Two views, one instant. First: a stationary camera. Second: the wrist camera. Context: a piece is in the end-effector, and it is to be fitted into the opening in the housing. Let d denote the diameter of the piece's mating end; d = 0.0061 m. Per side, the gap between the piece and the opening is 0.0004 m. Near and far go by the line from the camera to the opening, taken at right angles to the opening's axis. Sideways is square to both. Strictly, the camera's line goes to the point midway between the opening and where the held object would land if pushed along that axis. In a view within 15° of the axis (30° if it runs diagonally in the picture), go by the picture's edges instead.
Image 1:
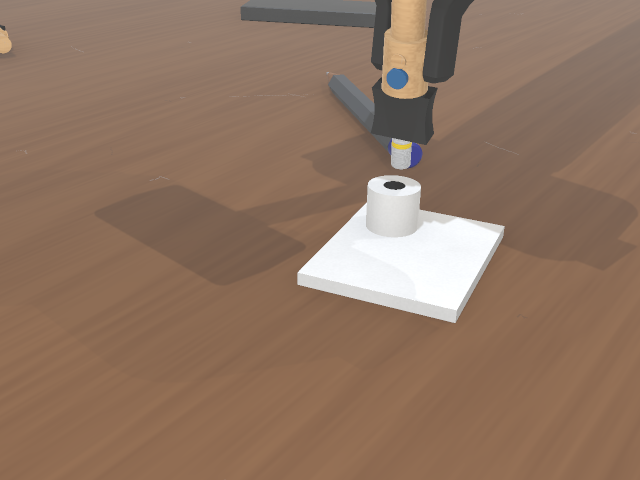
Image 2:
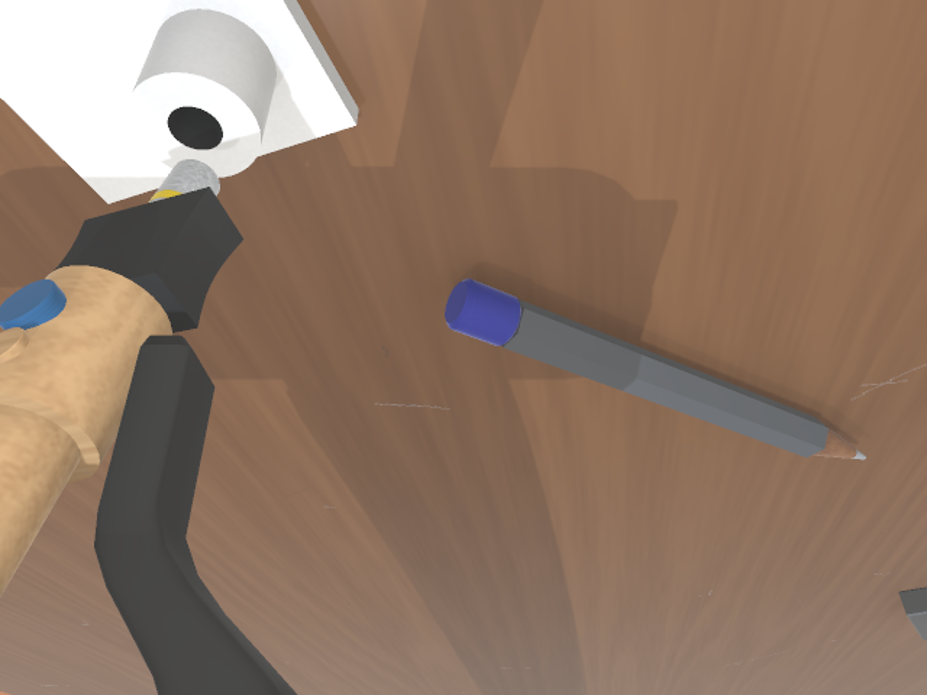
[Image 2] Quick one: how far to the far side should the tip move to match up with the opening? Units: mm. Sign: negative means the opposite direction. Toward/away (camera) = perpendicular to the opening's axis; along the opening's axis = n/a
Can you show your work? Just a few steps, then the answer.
Image 2: tip at (197, 179), opening at (195, 128)
Image 1: tip at (400, 164), opening at (394, 185)
Let g be the gap along the axis, d the offset away from image 2's camera, and s the offset to the right in image 2
s ≈ 2.0 mm
In image 2 it looks 5.9 mm out along the axis: 0.67 g + 0.75 d - 0.01 s = 5.9
In image 1 it looks 1.5 mm across the axis (right is positive): 0.92 d - 0.4 s = 1.5
Solving: g = 6.0 mm, d = 2.5 mm
Answer: -2.5
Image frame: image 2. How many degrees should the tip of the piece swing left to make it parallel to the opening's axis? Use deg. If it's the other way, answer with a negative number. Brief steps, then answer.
Tip at (197, 179)
30 mm back along its center line: (90, 342)
If it were straight, that would be at (137, 373)
The difference has a component of 54.5 px left
At about 10.66 px/mm, that's 54.5 / 10.66 = 5.1 mm
Its rear end leans asin(5.1 / 30) = 10° that way, so its tip points right
Answer: 10
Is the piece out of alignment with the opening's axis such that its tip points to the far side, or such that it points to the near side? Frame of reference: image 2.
far side
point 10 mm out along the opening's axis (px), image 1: (396, 155)
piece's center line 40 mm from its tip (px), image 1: (407, 43)
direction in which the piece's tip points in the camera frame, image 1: [0.02, 0.79, 0.62]
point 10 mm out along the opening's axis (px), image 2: (178, 181)
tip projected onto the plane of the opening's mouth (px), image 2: (206, 148)
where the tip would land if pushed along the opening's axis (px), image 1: (399, 182)
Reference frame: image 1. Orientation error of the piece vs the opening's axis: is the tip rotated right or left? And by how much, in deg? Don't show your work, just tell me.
right, 1°
